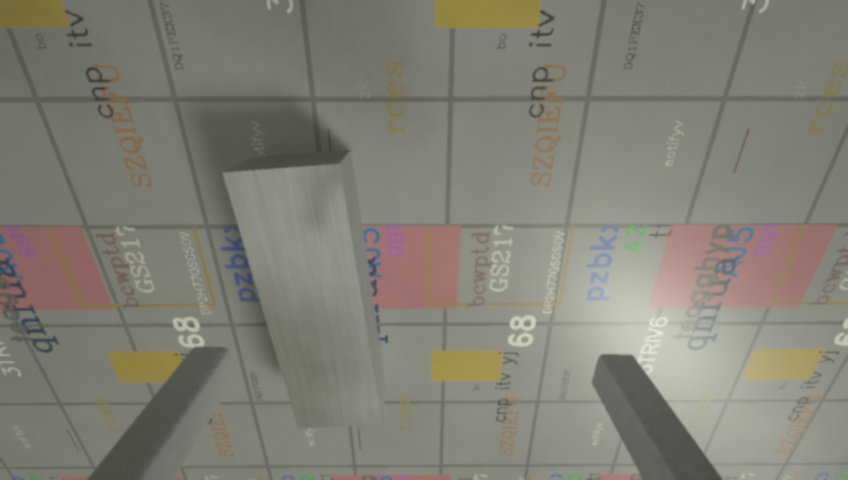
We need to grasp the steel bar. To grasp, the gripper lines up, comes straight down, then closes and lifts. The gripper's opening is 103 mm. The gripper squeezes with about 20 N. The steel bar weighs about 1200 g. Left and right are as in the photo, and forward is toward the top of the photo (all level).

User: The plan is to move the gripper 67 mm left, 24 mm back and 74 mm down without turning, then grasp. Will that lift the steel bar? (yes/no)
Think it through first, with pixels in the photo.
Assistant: Open fingertips: (171, 293) and (385, 297)
Their height above the table: 7 mm
Way in: clear.
The fingers overlap it by 18 mm from their tips.
Width at the pads: 43 mm
Once gripped, the pads press on it head-on.
Weight: about 1200 g
Center of mass: (321, 302), 1 mm horizontally from the middle of where it's gripped
The pads can hold that.
Answer: yes

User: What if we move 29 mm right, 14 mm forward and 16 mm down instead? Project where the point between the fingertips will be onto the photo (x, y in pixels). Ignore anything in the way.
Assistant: (508, 292)

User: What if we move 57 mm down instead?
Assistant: (417, 268)

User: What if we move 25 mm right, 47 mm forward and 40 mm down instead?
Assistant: (491, 167)

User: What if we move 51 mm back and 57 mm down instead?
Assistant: (417, 363)

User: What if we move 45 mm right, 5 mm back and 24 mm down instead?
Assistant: (545, 326)

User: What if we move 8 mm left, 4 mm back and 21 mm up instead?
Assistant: (381, 438)

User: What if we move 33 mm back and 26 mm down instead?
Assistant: (416, 384)
